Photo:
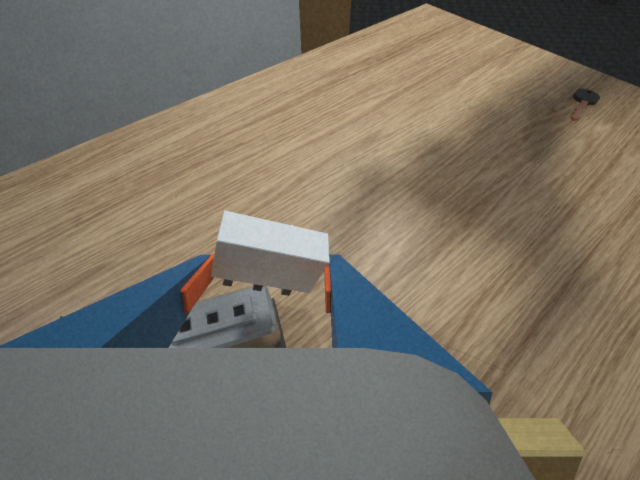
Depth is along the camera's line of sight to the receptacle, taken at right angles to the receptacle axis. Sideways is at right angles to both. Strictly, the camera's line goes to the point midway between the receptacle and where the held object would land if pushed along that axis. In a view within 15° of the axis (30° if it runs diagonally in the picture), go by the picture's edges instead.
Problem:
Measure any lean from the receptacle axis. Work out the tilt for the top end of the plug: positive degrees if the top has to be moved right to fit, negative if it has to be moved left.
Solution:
-19°
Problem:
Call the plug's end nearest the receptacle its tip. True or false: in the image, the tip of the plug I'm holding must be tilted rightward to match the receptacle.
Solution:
True
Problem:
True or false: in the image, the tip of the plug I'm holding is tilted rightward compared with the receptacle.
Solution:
False
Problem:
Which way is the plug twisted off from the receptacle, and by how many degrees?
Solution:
Clockwise, 17°
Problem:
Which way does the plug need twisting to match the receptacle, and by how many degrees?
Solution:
Counterclockwise, 17°
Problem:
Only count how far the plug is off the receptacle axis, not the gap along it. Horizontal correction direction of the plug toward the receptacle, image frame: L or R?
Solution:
L
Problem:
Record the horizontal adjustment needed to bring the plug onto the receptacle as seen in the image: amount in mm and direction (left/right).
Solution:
22.3 mm left
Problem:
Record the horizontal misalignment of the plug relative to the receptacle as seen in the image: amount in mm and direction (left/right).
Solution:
22.3 mm right
